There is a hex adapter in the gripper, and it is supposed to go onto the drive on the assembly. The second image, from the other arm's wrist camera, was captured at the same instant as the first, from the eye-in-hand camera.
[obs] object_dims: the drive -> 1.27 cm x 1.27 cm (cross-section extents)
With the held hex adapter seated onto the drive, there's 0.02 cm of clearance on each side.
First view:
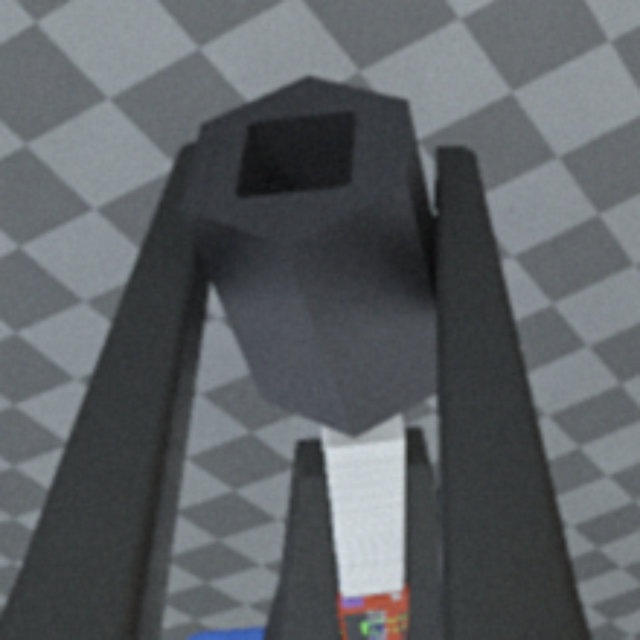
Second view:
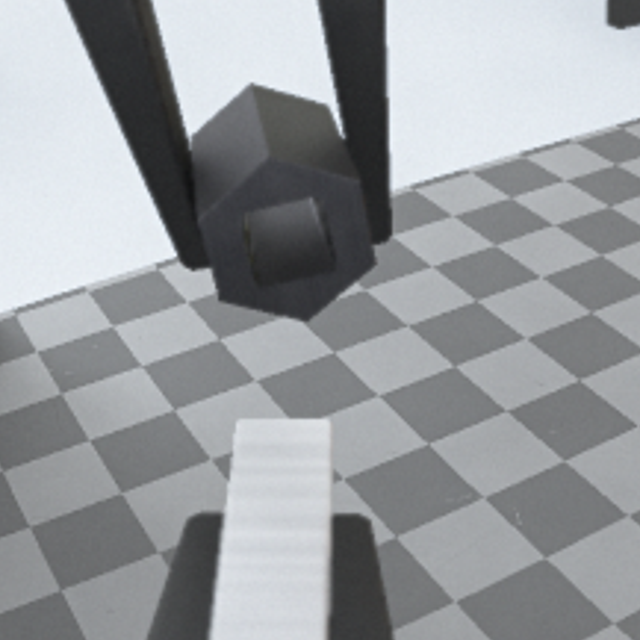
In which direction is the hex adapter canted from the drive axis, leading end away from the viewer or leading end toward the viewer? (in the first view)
Toward

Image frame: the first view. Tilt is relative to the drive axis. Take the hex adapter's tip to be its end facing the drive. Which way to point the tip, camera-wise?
Away from the camera.

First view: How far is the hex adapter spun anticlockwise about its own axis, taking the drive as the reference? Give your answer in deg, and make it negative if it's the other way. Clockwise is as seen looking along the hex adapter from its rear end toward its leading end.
-9

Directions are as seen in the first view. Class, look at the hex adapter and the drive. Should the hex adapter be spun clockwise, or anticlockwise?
anticlockwise

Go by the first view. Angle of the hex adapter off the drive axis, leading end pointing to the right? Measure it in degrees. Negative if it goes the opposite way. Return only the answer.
10

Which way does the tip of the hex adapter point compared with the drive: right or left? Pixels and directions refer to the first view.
Right

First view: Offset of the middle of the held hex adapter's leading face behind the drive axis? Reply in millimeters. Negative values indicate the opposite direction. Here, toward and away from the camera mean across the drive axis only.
-12
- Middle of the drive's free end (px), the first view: [360, 411]
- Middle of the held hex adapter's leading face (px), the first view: [359, 351]
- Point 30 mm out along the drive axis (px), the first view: [355, 302]
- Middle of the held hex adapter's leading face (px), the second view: [289, 243]
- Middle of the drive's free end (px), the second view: [286, 455]
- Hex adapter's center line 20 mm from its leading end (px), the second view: [276, 191]
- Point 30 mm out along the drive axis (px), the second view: [295, 324]
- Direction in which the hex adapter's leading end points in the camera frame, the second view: [0.16, 0.49, -0.86]
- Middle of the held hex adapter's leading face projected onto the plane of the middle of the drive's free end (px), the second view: [275, 386]
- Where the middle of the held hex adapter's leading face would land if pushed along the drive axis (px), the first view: [365, 474]

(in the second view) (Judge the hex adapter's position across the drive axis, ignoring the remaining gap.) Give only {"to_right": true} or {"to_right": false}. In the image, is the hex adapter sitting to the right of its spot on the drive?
{"to_right": false}

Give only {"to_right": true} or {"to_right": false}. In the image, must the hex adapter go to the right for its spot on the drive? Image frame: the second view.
{"to_right": true}
